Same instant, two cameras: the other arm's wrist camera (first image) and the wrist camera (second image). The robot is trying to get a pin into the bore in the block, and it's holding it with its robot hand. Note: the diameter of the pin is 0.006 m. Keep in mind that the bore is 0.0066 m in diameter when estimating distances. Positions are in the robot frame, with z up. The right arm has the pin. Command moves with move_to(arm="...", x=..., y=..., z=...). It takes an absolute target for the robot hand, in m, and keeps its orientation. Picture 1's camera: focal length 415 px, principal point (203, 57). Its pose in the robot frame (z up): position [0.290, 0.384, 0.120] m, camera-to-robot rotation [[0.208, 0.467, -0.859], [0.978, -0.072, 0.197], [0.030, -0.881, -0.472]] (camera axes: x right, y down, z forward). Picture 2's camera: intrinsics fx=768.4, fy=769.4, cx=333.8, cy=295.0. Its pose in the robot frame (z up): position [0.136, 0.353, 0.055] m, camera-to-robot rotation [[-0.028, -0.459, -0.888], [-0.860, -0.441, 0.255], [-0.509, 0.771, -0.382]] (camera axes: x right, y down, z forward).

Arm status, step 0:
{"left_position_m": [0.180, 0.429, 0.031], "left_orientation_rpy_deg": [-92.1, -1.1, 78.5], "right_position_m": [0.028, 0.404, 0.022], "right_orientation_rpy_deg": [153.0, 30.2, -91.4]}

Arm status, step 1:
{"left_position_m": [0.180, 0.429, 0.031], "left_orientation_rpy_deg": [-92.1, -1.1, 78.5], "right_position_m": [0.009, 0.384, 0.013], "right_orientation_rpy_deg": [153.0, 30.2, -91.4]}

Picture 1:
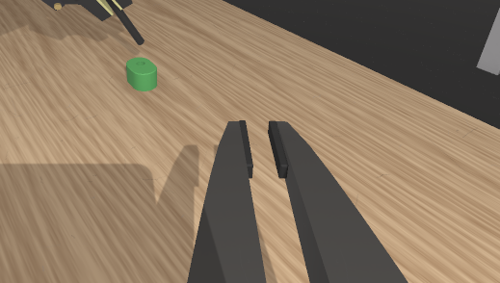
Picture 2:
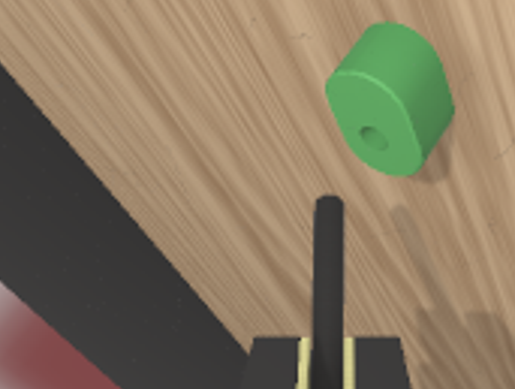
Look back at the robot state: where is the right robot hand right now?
[0.009, 0.384, 0.013]
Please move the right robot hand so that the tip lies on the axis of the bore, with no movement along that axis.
move_to(arm="right", x=0.013, y=0.382, z=0.013)
